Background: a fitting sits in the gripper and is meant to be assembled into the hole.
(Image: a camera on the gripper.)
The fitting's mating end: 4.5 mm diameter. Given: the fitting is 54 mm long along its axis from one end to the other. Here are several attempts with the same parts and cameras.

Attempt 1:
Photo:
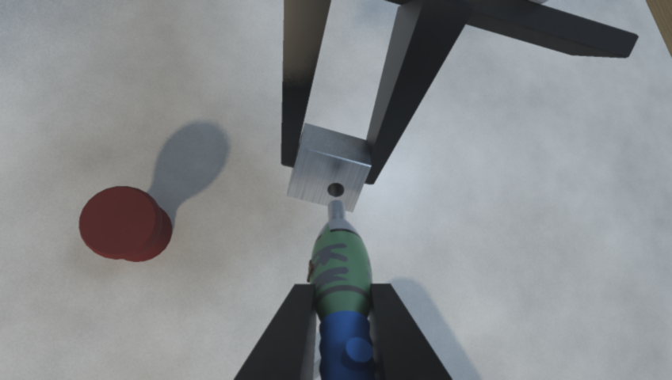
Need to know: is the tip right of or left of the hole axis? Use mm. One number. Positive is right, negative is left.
0
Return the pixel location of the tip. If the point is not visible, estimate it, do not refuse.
(336, 206)
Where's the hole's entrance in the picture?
(335, 190)
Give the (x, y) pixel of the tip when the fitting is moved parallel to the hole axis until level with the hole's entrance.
(336, 185)
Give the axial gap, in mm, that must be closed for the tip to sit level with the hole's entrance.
10 mm

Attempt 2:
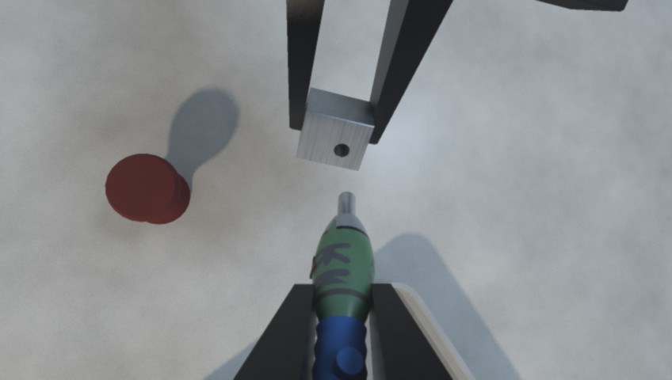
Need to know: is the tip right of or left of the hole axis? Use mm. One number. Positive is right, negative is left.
1
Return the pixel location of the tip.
(347, 198)
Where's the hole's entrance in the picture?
(341, 150)
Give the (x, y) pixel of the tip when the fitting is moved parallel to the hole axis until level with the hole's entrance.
(346, 148)
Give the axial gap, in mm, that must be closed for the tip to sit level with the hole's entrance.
24 mm

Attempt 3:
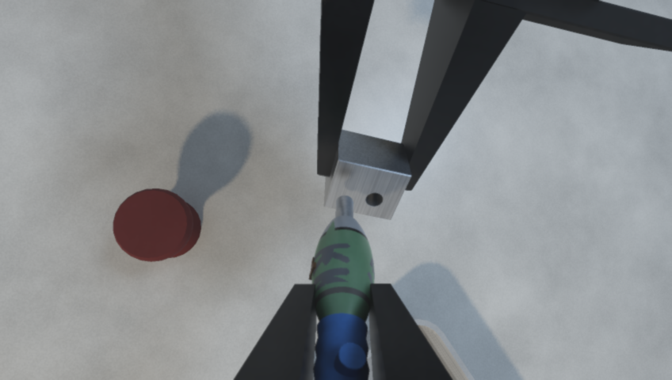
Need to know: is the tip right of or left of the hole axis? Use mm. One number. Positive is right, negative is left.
-8
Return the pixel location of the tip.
(344, 201)
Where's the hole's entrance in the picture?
(374, 199)
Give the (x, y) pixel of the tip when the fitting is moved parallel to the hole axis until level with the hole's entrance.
(344, 186)
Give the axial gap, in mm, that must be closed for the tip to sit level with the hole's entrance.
7 mm

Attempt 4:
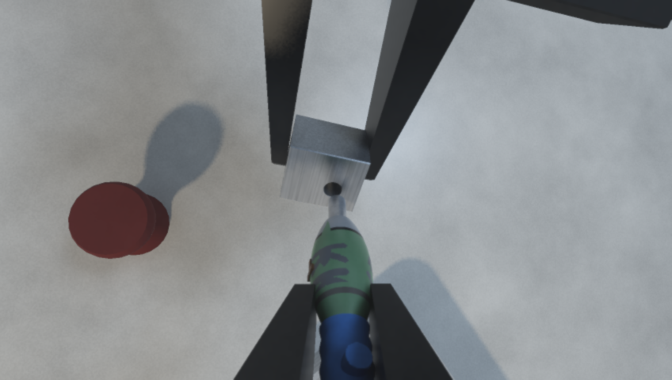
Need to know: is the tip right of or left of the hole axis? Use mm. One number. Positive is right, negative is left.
1
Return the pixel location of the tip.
(336, 201)
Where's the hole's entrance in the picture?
(332, 189)
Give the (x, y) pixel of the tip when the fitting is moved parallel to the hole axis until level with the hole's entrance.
(336, 194)
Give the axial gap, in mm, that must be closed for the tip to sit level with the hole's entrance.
3 mm

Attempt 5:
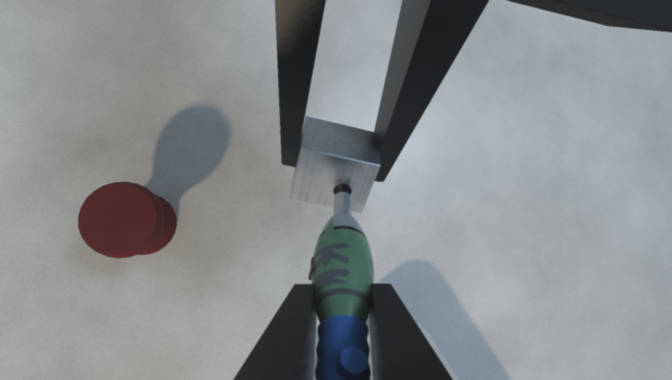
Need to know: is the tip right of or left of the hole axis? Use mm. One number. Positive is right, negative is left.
0
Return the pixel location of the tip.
(342, 198)
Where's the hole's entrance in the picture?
(342, 191)
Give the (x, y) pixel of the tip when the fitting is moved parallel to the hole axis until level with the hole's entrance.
(342, 191)
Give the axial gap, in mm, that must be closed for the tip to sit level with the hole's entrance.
3 mm

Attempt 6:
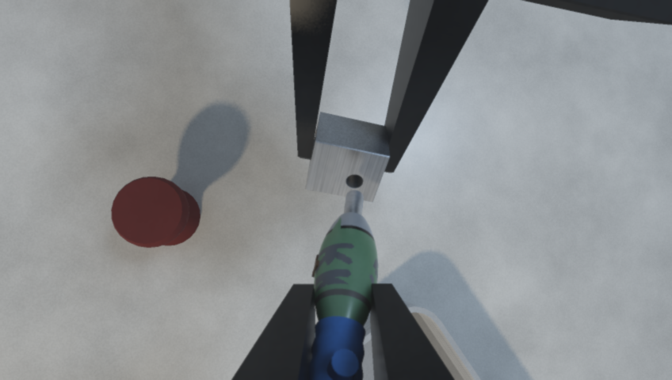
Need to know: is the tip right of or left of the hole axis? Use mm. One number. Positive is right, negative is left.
0
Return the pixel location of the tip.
(354, 196)
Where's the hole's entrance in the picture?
(354, 181)
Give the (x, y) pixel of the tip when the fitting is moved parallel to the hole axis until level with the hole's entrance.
(354, 172)
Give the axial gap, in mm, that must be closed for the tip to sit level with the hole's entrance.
10 mm

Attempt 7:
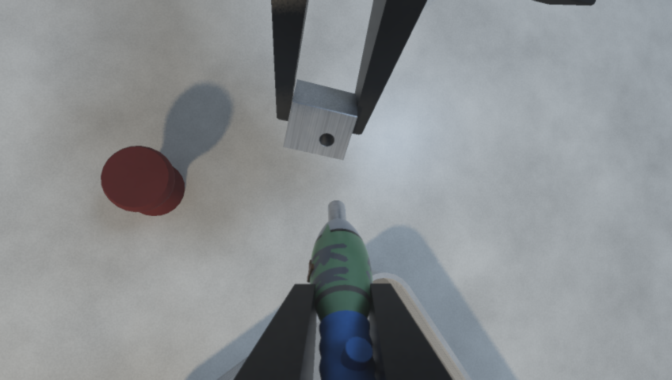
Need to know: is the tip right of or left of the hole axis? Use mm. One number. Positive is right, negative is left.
3
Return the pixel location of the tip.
(336, 206)
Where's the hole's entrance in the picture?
(326, 140)
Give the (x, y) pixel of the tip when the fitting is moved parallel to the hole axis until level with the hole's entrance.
(337, 146)
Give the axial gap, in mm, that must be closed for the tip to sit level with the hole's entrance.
30 mm

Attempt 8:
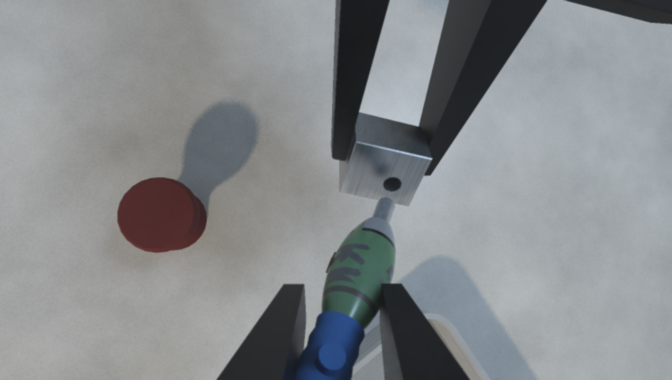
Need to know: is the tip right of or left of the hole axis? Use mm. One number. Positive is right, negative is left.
-2
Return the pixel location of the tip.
(386, 204)
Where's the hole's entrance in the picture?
(392, 184)
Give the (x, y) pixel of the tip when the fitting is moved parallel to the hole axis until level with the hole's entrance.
(384, 187)
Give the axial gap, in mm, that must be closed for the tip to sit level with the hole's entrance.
7 mm
